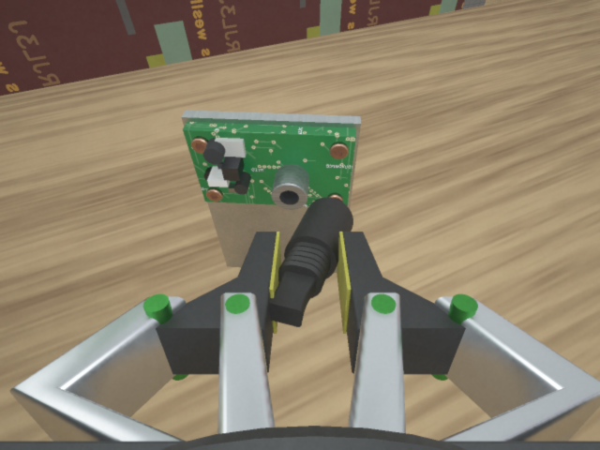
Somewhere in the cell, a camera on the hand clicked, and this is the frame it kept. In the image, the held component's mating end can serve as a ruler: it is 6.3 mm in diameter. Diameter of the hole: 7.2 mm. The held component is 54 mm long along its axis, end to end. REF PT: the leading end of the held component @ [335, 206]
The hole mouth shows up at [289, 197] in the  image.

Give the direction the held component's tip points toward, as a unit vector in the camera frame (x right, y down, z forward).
[0.27, -0.48, 0.83]

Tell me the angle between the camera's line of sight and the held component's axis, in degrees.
28°

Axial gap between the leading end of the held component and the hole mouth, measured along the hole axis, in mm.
7 mm

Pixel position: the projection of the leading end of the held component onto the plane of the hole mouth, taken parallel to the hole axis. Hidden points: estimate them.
[336, 192]

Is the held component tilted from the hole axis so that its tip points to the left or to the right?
Right

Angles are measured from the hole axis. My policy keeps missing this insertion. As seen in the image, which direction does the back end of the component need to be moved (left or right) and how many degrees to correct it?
Right, 13 degrees

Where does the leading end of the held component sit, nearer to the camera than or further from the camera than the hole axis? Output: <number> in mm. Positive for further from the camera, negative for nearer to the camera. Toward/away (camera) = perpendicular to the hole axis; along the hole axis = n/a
-5

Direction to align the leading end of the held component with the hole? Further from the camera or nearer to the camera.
Further

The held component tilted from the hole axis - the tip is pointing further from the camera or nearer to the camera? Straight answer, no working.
Further

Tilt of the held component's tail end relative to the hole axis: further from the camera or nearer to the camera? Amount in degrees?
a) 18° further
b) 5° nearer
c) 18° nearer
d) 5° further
c

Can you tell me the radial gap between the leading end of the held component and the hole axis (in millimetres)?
17 mm

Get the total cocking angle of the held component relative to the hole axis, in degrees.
22°
